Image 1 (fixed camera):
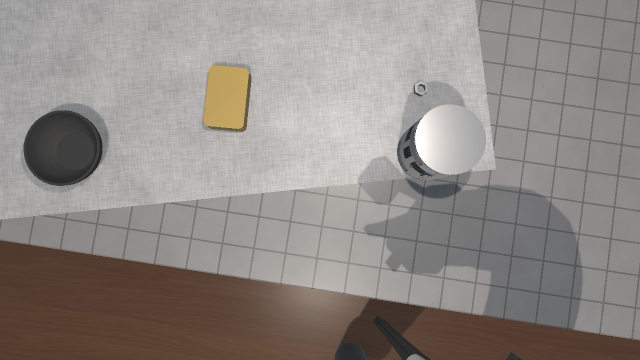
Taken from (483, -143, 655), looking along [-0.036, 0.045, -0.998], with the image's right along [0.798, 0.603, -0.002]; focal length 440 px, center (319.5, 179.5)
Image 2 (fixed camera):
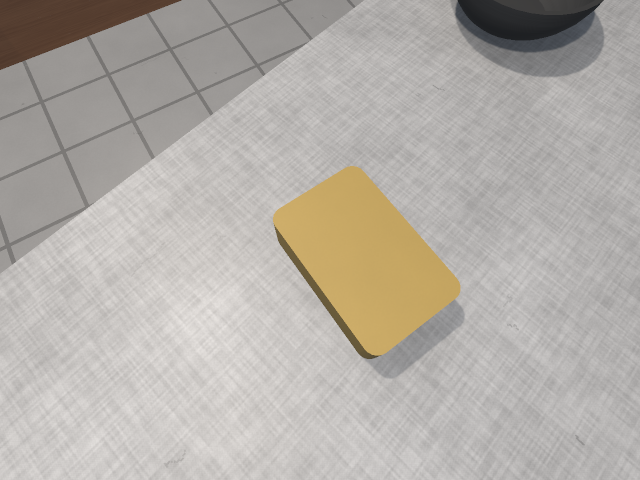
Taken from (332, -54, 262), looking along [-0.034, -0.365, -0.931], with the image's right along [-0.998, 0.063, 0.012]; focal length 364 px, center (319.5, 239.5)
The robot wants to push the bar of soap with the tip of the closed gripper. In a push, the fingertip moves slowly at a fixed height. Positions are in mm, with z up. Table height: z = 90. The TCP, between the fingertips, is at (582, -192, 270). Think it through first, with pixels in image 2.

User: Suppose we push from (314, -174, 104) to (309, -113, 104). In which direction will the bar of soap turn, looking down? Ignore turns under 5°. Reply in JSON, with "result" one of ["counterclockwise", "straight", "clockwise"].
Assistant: Center of mass: (360, 259)
Path: (335, 136) to (356, 243)
Looking along the push, its line passes 1 mm right of the center of mass.
That leaves almost no lever to turn it.
Answer: {"result": "straight"}
